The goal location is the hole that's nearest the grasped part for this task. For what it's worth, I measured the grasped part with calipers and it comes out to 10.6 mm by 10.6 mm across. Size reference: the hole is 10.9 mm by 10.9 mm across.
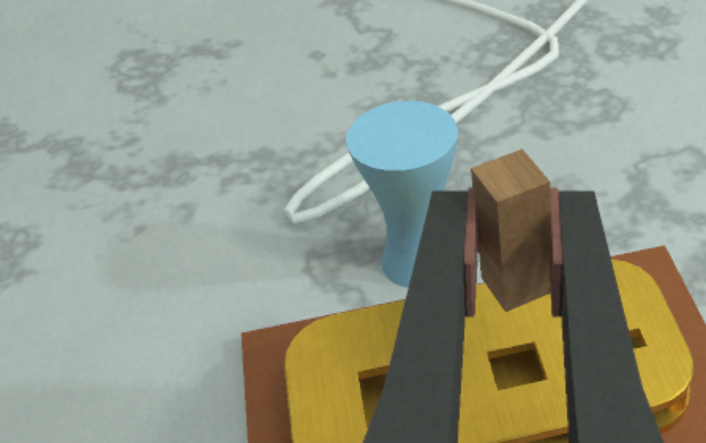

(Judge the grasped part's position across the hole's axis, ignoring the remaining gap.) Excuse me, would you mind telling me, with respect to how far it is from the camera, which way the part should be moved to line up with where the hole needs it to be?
Farther from the camera
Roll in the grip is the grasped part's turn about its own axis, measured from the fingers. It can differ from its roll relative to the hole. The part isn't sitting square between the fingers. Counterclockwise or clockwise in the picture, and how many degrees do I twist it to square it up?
Clockwise, 28°
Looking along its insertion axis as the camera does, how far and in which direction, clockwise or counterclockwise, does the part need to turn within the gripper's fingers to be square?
It needs to turn 28° clockwise in the fingers.
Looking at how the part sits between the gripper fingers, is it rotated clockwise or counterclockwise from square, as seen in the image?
Counterclockwise
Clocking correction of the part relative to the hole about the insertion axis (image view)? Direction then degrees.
CW 14 deg
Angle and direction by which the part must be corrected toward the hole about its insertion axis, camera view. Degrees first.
14° clockwise
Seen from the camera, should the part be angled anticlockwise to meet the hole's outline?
No
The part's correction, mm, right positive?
-1 mm
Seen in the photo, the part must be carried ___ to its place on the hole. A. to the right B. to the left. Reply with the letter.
B
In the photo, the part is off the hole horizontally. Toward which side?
The right side
